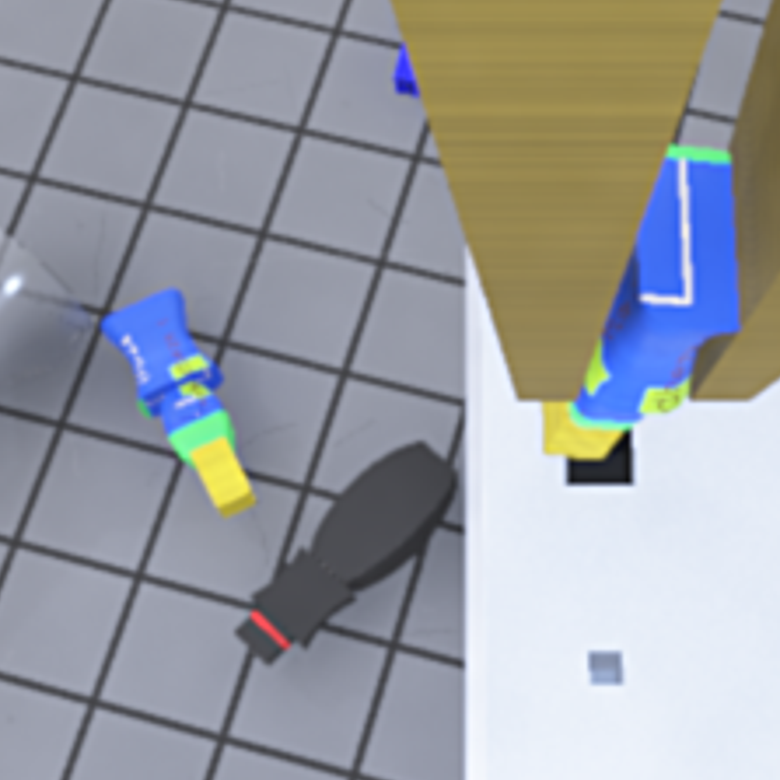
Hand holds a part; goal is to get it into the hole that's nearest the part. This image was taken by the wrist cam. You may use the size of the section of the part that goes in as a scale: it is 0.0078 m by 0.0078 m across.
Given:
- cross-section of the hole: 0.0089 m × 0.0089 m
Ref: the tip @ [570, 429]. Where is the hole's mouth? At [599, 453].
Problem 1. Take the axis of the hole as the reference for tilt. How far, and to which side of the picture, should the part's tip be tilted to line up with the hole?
11° to the right

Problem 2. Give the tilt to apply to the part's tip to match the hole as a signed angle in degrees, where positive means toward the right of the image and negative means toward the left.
+11°

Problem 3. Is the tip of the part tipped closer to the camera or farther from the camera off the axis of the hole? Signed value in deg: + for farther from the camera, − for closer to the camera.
0

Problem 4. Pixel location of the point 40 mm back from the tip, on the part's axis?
[667, 283]

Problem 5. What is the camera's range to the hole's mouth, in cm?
18.0 cm

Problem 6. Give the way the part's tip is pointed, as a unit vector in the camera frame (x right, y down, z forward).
[-0.16, 0.23, 0.96]

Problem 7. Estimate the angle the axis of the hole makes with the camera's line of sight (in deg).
23°

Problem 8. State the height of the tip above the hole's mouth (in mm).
6.1 mm

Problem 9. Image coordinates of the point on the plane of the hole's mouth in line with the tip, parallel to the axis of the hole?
[567, 447]

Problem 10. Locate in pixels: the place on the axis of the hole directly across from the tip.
[602, 434]
